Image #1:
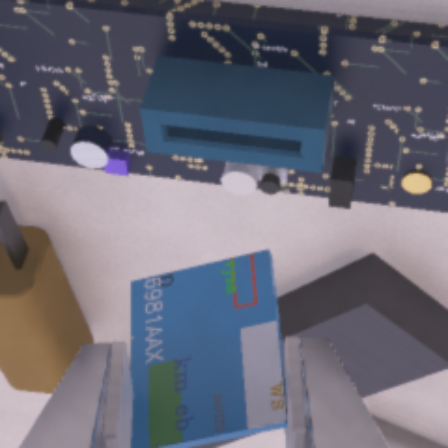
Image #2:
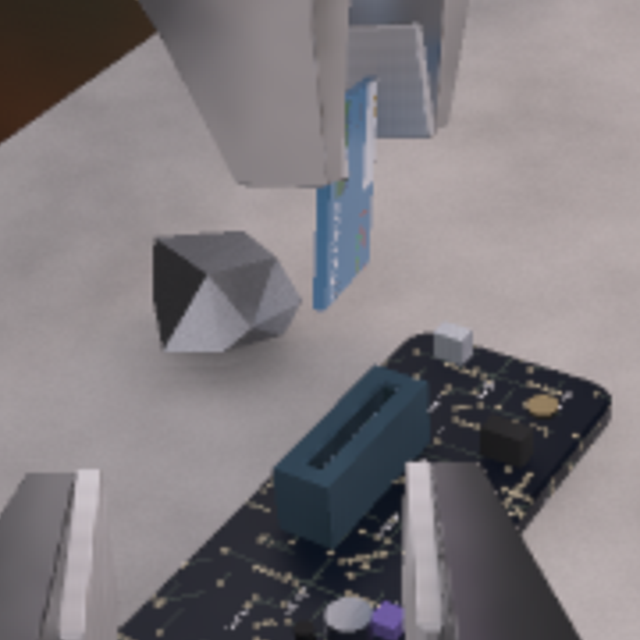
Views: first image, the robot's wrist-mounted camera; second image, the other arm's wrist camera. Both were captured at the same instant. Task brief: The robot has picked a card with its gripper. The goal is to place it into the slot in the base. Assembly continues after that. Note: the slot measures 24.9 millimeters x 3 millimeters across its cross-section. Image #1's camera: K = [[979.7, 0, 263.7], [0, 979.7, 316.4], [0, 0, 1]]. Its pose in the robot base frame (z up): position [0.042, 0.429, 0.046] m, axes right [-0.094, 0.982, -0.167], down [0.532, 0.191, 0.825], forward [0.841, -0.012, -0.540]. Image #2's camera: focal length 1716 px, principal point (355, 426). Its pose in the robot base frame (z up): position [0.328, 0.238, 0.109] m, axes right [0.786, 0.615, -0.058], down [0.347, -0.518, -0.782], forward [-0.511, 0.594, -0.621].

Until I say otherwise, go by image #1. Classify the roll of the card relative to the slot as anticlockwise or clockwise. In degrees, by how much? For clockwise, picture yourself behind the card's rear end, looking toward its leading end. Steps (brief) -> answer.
Across its leading end, its midline runs from (132, 284) to (270, 251)
Matched to the slot, that would run from (128, 272) to (273, 263)
So it's rolled about 15° anticlockwise
Final answer: anticlockwise, 15°

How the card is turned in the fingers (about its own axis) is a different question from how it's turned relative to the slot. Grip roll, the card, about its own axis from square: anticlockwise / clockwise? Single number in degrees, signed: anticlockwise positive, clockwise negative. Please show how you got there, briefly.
Across its leading end, its midline runs from (132, 284) to (270, 251)
Square in the fingers, that would run from (128, 272) to (273, 263)
So it's rolled about 16° anticlockwise
Final answer: 16

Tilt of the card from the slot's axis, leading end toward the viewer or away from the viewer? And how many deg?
away, 5°

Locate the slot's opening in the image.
(232, 141)

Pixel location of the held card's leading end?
(200, 268)

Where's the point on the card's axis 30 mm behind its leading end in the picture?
(208, 428)

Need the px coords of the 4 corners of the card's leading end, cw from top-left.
(130, 280), (269, 247), (272, 255), (135, 287)

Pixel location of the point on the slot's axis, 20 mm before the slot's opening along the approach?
(210, 226)

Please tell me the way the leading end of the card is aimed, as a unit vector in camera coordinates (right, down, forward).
[-0.08, -0.82, 0.57]

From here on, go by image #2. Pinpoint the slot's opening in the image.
(352, 423)

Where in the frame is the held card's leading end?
(341, 285)

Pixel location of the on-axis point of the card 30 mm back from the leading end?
(349, 105)

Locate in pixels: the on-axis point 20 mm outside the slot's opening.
(344, 329)

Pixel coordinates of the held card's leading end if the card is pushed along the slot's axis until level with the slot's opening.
(352, 423)

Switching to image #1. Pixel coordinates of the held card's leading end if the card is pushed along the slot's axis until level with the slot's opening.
(233, 141)

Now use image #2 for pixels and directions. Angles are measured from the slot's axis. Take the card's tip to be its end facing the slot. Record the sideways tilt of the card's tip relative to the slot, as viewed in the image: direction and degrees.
Left, 7°

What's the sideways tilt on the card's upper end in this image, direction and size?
Right, 7°
